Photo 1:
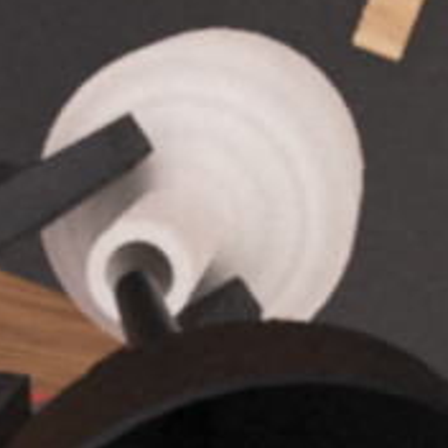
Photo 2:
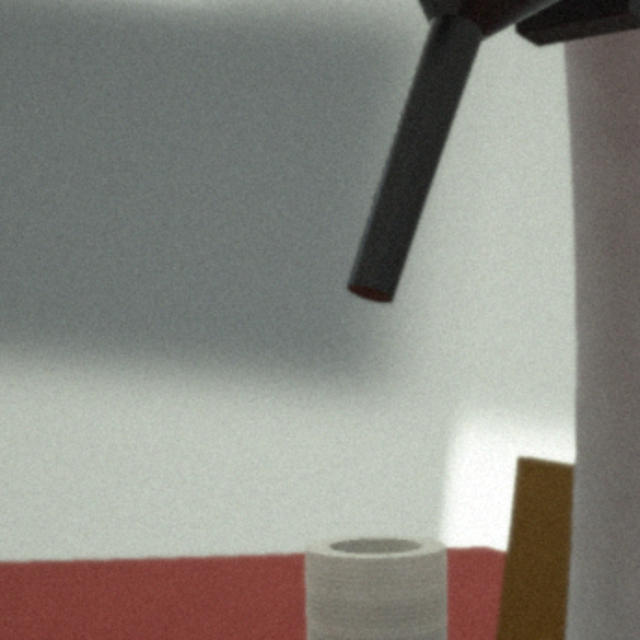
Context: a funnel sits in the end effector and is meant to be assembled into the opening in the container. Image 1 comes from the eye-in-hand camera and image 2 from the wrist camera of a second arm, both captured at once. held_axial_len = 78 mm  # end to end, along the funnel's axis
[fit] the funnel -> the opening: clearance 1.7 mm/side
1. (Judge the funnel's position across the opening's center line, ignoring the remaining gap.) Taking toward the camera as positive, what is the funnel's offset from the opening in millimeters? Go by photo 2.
-8 mm
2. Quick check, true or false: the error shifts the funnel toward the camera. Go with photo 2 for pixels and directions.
False
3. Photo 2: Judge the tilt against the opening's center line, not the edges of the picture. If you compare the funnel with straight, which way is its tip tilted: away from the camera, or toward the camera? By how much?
Toward the camera, 10.7 degrees
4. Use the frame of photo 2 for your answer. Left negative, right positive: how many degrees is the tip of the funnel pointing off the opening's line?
-16.4°
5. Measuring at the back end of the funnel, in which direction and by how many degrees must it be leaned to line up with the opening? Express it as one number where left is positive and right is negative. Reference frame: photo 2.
+16.4°
